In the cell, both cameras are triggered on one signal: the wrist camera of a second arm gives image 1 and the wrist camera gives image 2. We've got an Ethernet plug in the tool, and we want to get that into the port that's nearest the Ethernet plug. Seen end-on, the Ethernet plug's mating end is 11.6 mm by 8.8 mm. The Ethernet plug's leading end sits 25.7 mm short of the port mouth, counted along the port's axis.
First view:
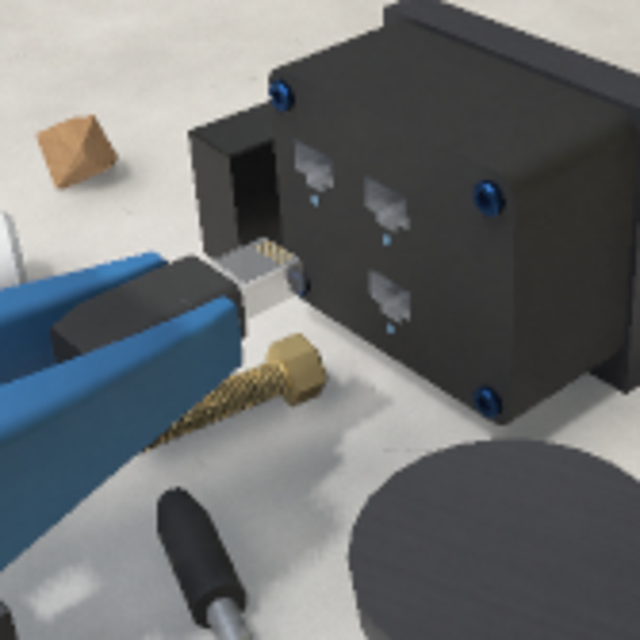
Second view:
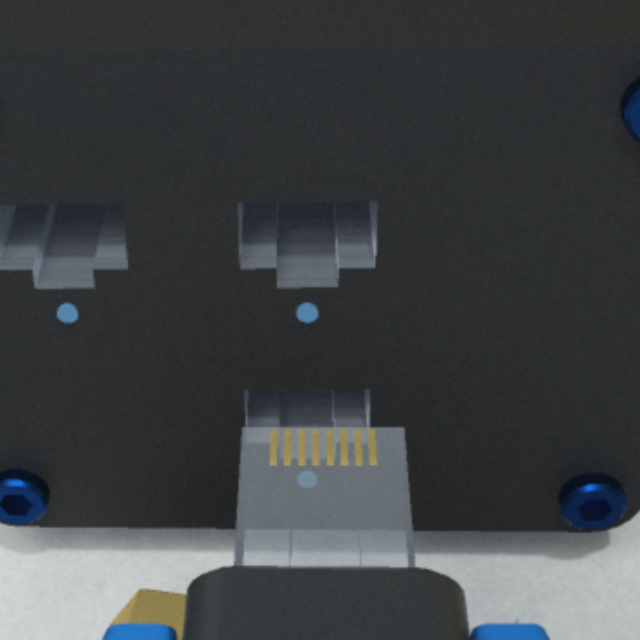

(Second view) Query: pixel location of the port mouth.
[307, 235]
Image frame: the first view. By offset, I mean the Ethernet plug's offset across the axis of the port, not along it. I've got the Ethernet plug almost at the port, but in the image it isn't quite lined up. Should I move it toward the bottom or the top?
top
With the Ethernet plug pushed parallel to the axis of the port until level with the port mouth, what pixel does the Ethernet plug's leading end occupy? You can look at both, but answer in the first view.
[389, 212]
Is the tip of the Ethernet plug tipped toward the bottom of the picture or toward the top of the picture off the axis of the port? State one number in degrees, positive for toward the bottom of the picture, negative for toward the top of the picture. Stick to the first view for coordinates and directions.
0
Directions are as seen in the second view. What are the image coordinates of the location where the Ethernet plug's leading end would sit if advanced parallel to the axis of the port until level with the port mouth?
[316, 252]
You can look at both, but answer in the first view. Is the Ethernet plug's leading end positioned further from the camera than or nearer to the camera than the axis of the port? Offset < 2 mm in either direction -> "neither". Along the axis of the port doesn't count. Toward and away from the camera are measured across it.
neither
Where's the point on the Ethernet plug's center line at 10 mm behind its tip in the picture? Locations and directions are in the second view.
[324, 564]
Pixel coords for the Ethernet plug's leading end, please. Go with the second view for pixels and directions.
[323, 457]
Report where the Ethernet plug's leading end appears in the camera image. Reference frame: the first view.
[285, 262]
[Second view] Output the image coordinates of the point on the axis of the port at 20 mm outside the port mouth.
[311, 386]
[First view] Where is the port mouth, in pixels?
[385, 202]
